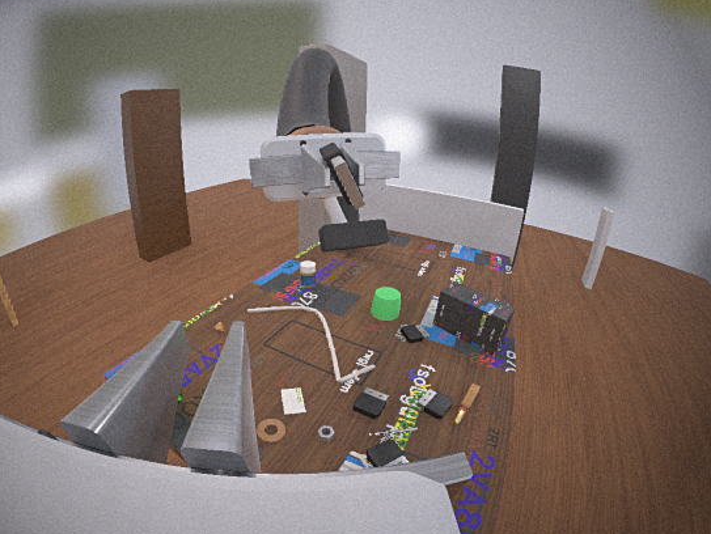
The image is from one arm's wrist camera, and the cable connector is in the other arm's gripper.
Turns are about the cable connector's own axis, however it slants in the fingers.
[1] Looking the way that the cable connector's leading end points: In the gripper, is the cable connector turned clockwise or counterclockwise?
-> Clockwise

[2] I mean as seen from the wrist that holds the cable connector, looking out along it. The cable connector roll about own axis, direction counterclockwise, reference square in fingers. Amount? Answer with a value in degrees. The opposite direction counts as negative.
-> -26

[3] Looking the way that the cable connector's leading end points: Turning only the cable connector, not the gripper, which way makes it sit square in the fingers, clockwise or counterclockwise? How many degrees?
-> Counterclockwise, 26°

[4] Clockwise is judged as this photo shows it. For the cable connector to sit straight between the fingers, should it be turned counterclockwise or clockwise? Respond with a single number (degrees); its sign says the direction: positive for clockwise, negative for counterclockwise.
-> 26
